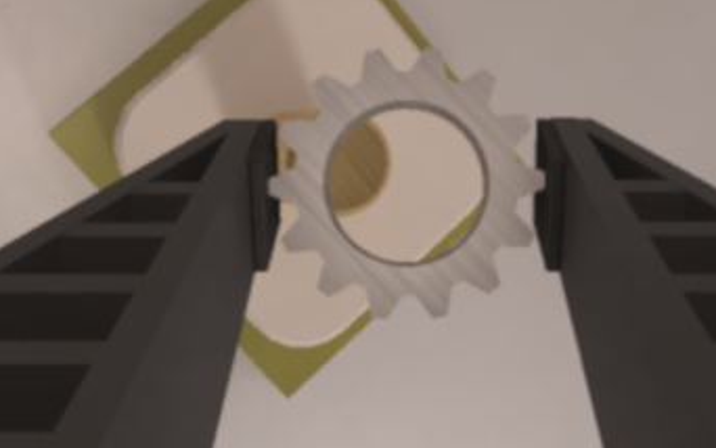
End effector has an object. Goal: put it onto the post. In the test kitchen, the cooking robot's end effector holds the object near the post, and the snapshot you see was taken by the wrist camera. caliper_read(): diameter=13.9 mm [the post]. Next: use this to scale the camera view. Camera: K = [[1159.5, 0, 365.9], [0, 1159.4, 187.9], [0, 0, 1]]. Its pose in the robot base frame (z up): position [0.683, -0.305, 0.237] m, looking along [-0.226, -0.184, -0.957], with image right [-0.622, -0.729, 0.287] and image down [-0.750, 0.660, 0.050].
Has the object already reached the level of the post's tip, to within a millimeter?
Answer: No
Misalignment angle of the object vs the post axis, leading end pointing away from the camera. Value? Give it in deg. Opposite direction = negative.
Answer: 19
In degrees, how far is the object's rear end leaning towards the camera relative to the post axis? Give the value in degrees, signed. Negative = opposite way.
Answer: 19
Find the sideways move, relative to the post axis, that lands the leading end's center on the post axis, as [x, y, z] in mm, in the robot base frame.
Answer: [4.0, 1.3, 0.0]
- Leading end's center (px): x=406, y=185
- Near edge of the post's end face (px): x=294, y=156
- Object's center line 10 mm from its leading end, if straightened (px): x=436, y=190
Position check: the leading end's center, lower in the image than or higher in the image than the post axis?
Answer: Lower
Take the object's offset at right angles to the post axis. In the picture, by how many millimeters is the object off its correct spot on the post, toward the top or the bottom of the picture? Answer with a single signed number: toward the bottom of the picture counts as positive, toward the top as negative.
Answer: +1.7 mm
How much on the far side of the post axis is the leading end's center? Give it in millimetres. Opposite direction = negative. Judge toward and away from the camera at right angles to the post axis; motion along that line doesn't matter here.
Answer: 3.8
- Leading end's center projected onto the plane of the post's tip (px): x=367, y=179
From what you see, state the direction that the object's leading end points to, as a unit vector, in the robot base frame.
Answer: [-0.26, -0.20, -0.94]
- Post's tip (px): x=341, y=162
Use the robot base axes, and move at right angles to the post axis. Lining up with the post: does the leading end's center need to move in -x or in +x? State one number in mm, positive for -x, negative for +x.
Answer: -4.0
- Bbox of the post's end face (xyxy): [294, 114, 386, 210]
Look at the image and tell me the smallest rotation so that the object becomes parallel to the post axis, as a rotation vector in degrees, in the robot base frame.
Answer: [11, -15, 0]
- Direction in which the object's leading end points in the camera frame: [0.03, 0.02, 1.00]
